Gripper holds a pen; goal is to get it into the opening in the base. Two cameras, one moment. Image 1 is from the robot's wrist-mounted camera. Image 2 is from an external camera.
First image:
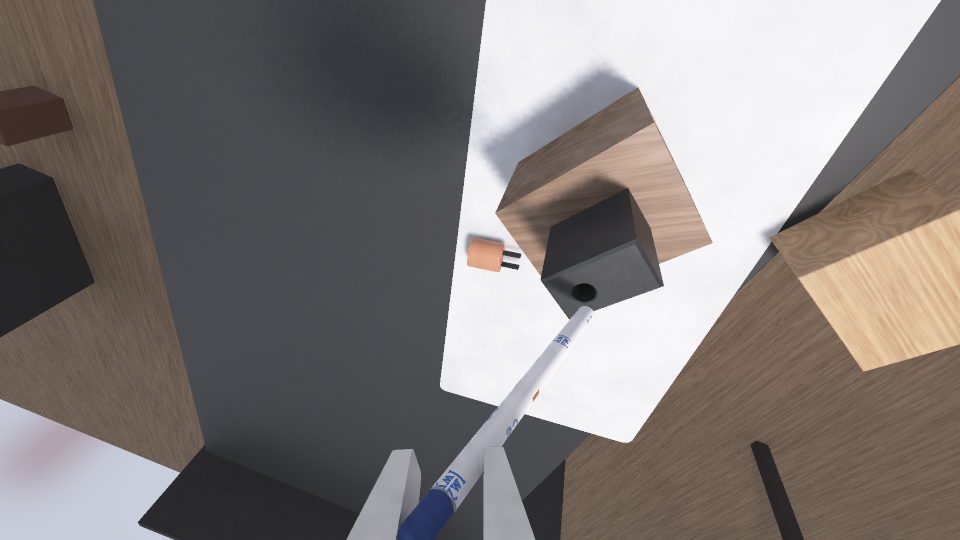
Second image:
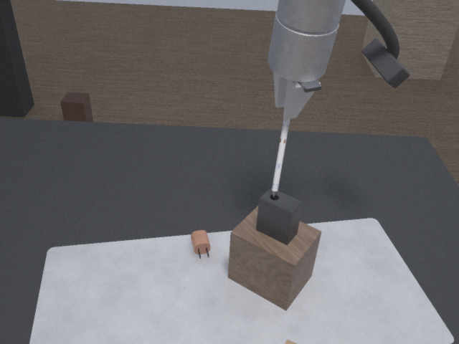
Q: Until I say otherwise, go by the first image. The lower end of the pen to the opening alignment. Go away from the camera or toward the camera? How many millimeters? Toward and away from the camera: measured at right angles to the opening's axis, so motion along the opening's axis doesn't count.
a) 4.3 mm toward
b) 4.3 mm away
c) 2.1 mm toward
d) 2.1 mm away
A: a

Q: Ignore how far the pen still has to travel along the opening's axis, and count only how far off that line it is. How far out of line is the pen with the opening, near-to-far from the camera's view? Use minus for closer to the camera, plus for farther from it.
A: +4.3 mm
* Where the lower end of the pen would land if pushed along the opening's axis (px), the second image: (273, 199)
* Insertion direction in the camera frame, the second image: [-0.05, 0.81, 0.59]
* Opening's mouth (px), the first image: (584, 293)

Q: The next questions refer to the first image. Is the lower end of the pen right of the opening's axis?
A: Yes
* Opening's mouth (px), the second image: (274, 197)

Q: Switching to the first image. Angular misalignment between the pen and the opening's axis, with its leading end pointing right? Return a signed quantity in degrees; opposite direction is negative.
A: 16

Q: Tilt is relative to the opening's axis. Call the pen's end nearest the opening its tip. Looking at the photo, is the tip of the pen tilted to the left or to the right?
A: To the right.
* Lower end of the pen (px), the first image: (591, 305)
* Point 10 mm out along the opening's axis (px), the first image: (583, 306)
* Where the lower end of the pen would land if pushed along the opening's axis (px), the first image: (591, 300)
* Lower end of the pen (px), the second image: (273, 197)
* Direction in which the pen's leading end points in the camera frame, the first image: [0.51, -0.32, 0.80]

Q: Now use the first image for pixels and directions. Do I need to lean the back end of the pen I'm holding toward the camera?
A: No.

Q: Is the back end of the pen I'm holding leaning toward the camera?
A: Yes.
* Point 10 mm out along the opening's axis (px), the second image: (275, 191)

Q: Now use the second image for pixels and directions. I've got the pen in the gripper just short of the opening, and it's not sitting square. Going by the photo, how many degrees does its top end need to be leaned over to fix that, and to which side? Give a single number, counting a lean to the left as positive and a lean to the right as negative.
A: 2°
